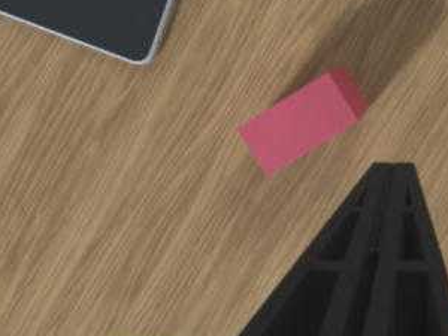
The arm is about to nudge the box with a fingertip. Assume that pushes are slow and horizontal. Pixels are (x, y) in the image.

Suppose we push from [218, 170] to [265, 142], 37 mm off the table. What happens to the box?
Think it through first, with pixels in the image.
In the image, it goes mostly right.
The center of mass is at [308, 117]. Projected to the push's height, it's at [304, 119].
The push's line passes through the center of mass.
Pushing right, through the center of mass, slides it with almost no turn.
Answer: It slides along with almost no turn.
